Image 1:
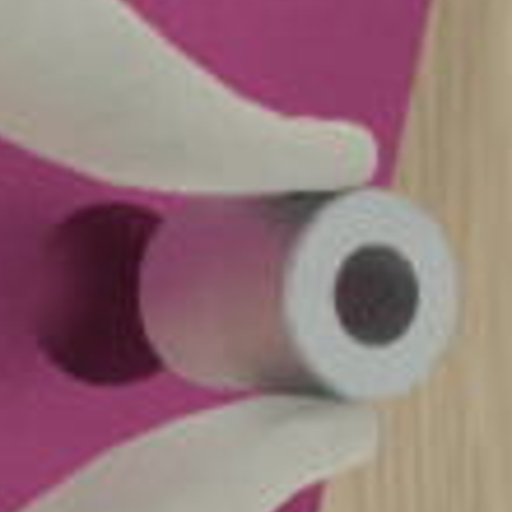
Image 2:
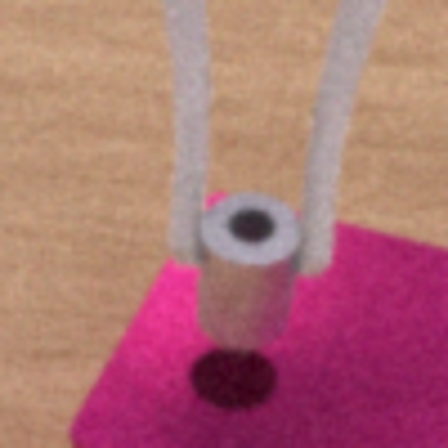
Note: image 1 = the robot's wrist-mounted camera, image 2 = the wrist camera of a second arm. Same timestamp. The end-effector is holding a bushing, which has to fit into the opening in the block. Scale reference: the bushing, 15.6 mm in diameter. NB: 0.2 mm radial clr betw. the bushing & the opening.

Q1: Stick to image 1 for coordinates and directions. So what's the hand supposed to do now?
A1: Tilt the bushing's tail end 5° to the near side, pivoting on its leading end. Move the bushing 0.10 cm toward the bottom of the picture and 0.17 cm to the near side. Then push it straight in.
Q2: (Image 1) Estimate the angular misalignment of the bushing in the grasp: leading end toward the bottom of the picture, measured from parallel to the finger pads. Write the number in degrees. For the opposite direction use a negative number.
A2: +1
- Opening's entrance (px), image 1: (114, 294)
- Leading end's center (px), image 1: (224, 290)
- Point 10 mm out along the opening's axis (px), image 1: (164, 298)
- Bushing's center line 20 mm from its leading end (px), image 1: (368, 295)
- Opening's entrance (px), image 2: (233, 377)
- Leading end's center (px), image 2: (242, 314)
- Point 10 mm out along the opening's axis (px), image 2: (236, 337)
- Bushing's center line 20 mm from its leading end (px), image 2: (251, 230)
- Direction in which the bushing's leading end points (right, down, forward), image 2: [0.04, 0.62, 0.78]
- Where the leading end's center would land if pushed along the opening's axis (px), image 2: (237, 384)
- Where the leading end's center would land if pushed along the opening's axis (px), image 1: (133, 283)
